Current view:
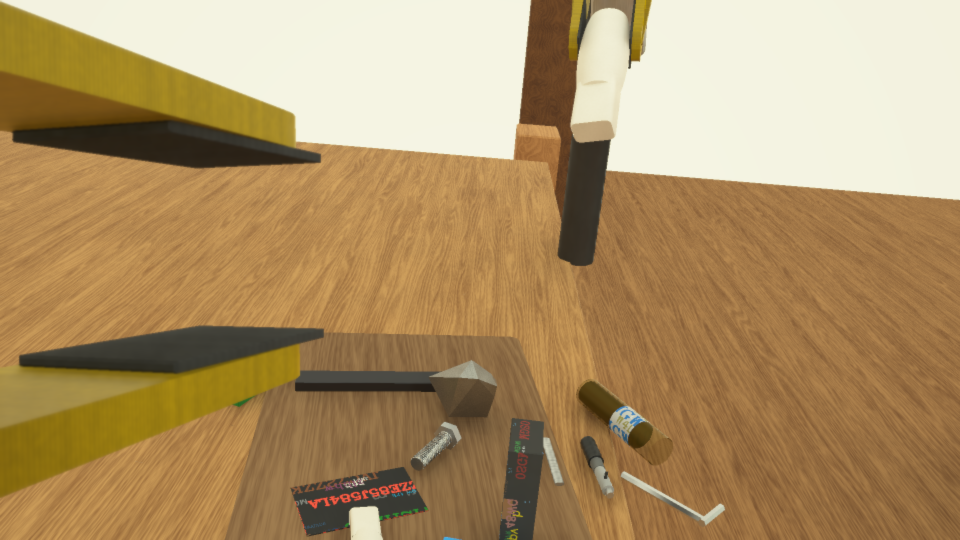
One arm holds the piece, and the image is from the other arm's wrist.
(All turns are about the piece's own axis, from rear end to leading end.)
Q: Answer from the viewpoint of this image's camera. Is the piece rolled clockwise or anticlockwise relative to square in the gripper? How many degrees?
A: anticlockwise, 12.0 degrees
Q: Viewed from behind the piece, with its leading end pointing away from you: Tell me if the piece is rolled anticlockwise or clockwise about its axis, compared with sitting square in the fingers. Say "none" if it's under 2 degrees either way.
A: clockwise
